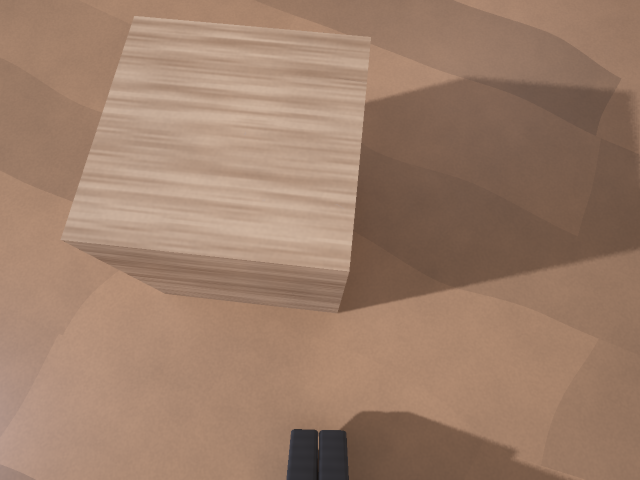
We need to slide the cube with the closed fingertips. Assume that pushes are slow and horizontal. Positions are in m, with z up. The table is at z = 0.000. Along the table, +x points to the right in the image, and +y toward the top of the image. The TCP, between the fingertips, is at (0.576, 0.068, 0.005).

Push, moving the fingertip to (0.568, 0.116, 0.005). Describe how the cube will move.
It slides, and turns counterclockwise by about 10° (seen from above).
